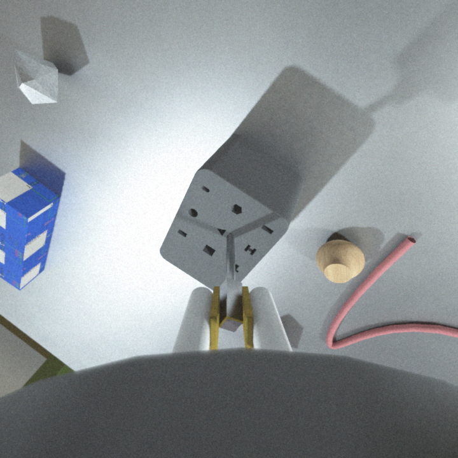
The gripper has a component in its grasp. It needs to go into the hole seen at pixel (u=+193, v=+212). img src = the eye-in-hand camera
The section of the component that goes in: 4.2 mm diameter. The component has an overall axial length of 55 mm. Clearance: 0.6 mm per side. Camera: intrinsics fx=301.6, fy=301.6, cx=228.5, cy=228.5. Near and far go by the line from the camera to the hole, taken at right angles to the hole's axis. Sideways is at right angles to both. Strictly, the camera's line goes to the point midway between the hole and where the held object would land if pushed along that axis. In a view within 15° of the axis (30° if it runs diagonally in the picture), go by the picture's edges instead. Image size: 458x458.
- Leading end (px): [230, 237]
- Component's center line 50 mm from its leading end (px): [230, 315]
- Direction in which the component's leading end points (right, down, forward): [0.00, -0.59, 0.81]
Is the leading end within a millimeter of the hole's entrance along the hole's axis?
Yes
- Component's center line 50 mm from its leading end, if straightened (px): [187, 311]
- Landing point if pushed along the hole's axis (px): [230, 236]
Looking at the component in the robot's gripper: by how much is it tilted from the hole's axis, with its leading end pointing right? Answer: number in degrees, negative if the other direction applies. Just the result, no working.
-16.8
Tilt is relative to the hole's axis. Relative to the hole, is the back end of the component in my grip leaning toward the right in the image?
Yes
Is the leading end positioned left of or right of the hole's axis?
Right
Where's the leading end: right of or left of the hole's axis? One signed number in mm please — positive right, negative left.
23.4
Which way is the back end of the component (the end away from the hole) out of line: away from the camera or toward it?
Toward it
